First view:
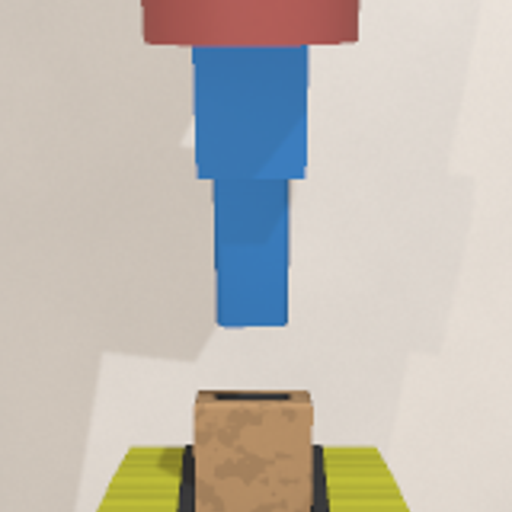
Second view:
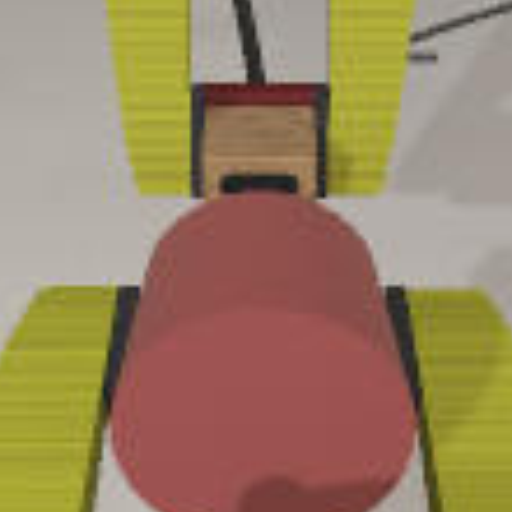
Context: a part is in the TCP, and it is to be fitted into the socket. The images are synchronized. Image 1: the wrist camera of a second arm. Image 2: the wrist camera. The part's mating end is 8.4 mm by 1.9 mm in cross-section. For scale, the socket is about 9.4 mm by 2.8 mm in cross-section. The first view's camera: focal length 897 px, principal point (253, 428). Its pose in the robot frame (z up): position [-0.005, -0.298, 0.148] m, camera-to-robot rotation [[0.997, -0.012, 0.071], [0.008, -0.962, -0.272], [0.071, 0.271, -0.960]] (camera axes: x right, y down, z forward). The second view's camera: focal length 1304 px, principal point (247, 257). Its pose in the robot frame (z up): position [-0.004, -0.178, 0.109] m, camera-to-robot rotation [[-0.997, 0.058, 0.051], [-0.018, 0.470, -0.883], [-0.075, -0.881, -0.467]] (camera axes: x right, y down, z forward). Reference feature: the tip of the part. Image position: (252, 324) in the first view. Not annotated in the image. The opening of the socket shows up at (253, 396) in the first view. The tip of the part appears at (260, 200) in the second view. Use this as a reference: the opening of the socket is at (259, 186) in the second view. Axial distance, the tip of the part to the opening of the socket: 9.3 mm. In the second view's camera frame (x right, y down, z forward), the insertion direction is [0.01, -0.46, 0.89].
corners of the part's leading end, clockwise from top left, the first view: (219, 322), (285, 322), (285, 327), (218, 327)
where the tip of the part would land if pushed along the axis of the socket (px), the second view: (260, 169)
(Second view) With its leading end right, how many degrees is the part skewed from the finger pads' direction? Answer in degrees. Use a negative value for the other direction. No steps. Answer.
0
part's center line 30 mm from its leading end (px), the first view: (250, 47)
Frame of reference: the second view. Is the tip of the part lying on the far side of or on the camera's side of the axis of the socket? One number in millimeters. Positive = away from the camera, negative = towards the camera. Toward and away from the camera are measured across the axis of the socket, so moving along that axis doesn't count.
-2.3
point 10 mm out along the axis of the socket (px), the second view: (259, 221)
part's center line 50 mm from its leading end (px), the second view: (262, 366)
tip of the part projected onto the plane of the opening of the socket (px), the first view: (252, 401)
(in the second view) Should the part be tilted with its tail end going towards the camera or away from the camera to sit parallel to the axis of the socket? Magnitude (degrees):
away, 9 deg
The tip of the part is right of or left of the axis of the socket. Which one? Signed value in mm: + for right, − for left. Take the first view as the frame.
-0.1
